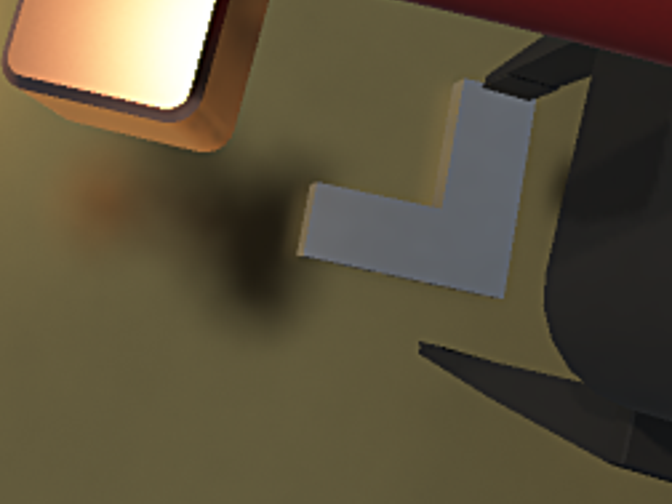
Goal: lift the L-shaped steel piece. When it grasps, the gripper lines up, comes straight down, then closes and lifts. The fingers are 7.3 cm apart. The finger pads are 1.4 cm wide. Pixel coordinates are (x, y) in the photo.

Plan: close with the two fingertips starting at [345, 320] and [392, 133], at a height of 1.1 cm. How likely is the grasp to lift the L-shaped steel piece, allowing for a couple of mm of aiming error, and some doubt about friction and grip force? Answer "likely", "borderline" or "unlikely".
borderline
